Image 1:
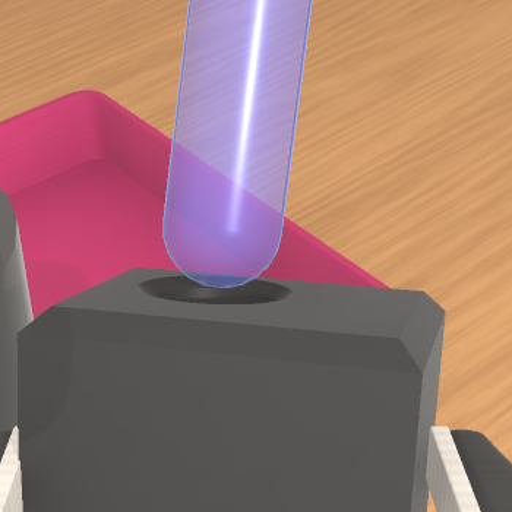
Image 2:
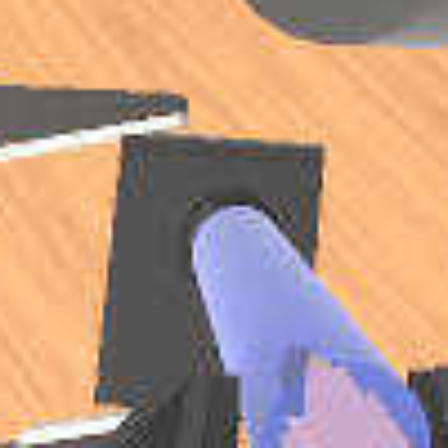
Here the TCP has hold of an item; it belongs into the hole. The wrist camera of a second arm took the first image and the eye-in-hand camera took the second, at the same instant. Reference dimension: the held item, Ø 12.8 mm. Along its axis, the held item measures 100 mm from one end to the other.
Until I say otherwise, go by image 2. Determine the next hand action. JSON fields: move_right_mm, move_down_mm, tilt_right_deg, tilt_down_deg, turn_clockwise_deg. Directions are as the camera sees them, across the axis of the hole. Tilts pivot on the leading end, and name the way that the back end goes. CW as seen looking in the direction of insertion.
{"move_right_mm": 0.2, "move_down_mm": 0.0, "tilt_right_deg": -8, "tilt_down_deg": -3, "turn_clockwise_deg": 0}
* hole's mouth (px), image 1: (215, 289)
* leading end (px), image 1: (215, 286)
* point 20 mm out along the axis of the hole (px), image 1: (222, 98)
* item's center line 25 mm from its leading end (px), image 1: (244, 49)
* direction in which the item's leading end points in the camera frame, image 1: [-0.13, 0.98, 0.14]
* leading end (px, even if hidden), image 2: (233, 245)
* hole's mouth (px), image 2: (235, 244)
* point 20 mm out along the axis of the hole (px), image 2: (226, 258)
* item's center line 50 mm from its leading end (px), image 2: (271, 313)
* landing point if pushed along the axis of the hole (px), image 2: (234, 245)
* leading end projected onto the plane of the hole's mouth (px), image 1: (214, 289)
